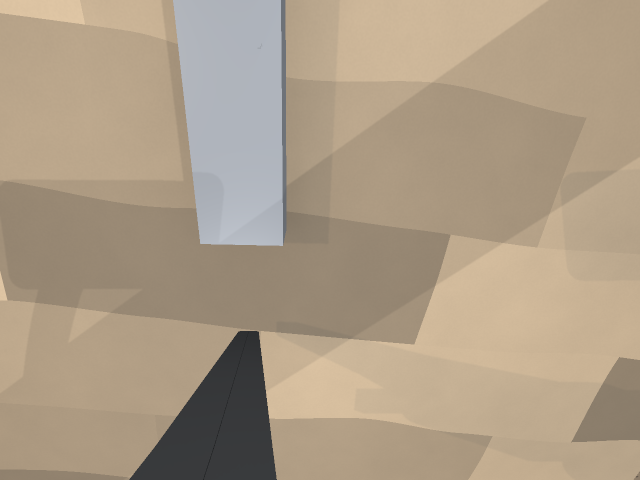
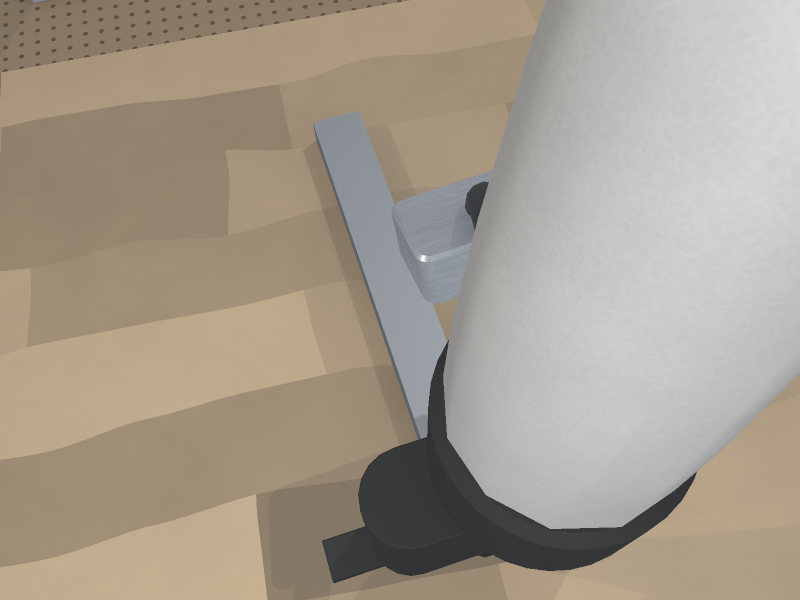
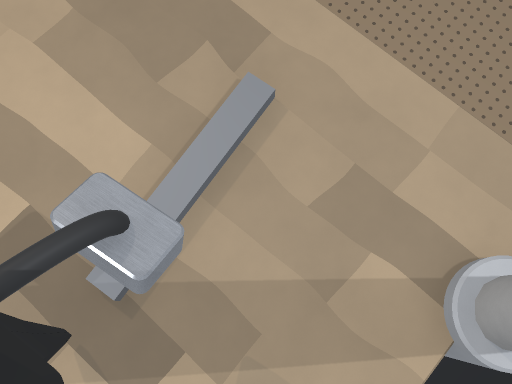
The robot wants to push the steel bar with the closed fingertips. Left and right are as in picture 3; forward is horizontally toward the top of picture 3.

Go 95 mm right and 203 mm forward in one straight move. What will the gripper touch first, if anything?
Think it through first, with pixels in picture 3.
Path of the gripper's tip: (65, 336) to (194, 96)
Height above the table: 13 mm to 13 mm
After 40 mm, a finger hits the steel bar at (88, 280).
Answer: The steel bar
